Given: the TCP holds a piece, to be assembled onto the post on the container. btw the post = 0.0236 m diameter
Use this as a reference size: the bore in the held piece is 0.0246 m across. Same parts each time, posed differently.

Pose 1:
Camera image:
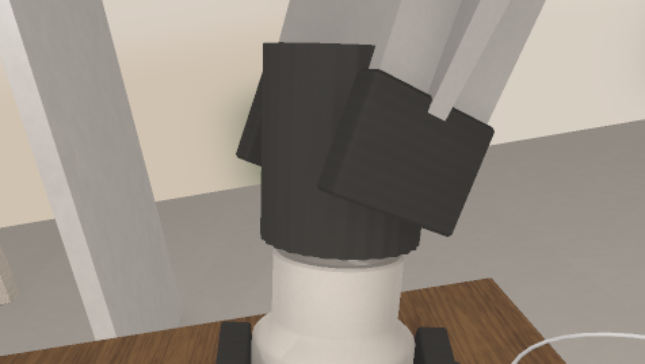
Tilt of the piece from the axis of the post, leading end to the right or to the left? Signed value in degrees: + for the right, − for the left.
0

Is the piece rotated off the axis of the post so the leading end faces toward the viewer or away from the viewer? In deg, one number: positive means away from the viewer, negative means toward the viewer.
0

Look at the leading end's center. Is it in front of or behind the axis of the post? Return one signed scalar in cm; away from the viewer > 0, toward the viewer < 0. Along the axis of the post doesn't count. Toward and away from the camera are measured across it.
0.00
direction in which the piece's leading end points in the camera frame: [-0.04, 0.92, 0.38]

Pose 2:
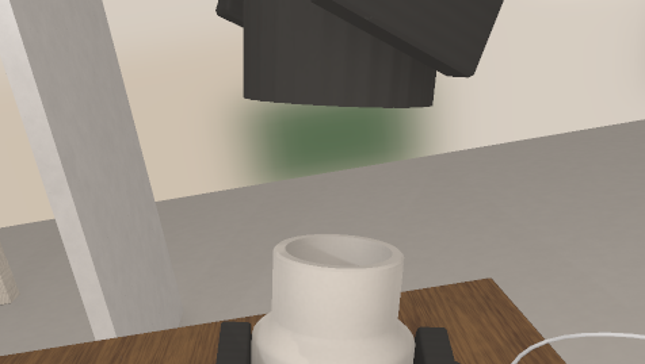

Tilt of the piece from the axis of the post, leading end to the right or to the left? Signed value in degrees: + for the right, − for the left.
0

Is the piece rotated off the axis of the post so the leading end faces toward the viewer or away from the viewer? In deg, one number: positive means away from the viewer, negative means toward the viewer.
0

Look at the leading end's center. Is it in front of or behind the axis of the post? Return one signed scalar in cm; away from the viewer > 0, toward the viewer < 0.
-0.95
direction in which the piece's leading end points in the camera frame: [-0.04, 0.92, 0.38]

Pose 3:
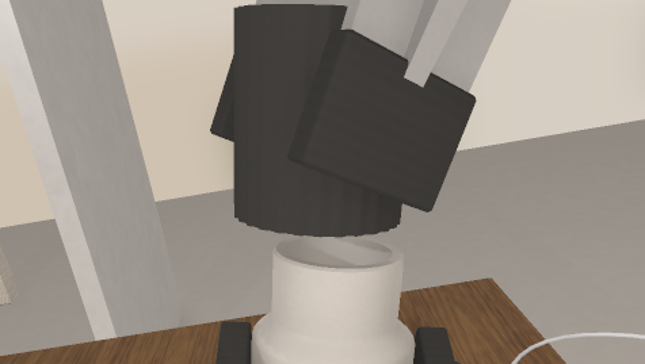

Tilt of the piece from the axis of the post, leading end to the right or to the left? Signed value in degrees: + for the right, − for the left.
0

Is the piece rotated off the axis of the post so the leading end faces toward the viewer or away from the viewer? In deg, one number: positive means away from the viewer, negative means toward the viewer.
0

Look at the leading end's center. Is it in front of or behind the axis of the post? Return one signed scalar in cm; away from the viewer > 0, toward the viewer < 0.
-0.36
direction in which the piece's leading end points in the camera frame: [-0.04, 0.92, 0.38]

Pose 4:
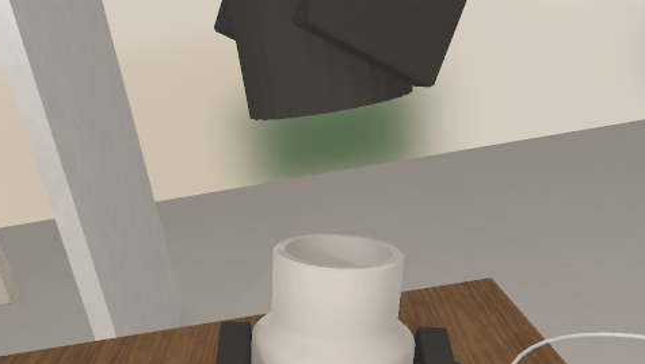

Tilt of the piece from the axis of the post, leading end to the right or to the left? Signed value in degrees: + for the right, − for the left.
11

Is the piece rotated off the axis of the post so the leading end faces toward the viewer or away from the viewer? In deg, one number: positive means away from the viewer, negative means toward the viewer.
3

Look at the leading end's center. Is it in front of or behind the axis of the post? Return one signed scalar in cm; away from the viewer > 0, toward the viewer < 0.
0.53
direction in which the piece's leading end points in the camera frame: [0.16, 0.90, 0.41]

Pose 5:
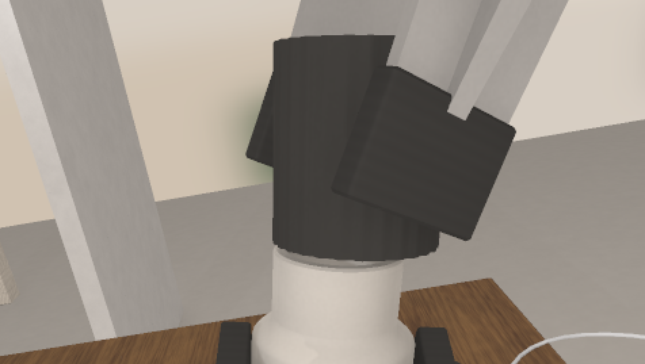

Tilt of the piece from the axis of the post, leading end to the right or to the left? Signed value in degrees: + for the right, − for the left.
1

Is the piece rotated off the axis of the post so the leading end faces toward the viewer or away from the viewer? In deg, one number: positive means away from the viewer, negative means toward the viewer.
-3

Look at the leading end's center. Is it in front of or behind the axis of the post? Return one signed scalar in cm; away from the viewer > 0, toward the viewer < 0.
-0.41
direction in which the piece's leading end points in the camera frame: [-0.02, 0.94, 0.33]

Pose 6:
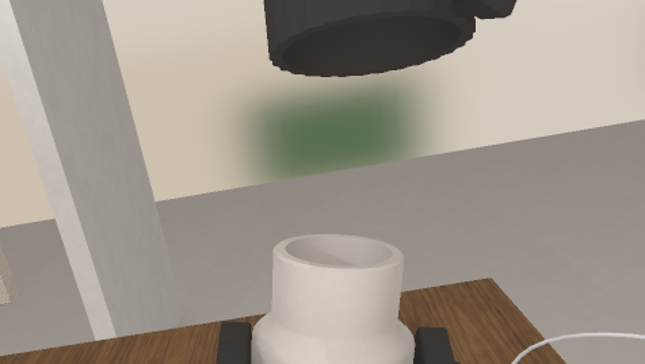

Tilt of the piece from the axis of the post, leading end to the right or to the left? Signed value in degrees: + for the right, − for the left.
9

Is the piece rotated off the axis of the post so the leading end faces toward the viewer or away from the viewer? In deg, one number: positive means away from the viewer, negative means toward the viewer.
-14

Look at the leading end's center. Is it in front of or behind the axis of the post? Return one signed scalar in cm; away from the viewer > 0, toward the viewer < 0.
-1.41
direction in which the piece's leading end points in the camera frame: [0.10, 0.99, 0.13]

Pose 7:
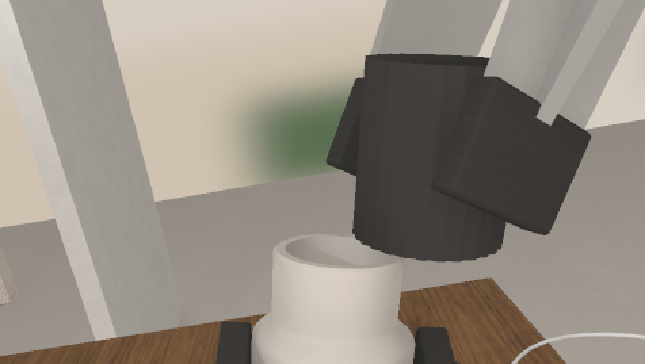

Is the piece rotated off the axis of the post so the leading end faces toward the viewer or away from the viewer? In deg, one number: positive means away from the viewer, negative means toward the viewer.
4

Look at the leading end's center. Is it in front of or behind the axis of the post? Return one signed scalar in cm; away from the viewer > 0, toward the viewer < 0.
1.06
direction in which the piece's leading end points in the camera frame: [-0.03, 0.89, 0.45]

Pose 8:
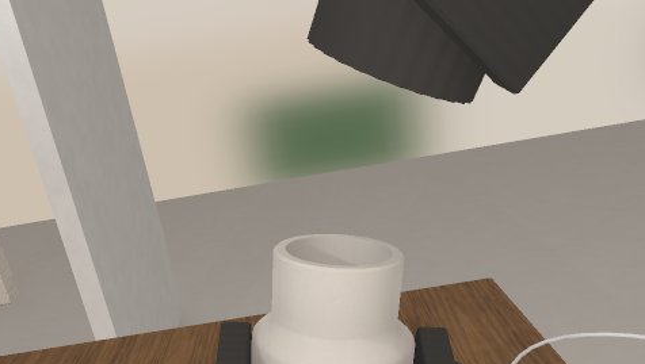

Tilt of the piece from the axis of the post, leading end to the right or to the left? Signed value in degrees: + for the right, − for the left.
-17

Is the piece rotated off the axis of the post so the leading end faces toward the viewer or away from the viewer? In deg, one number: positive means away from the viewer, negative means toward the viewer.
9
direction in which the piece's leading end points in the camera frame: [-0.31, 0.80, 0.52]
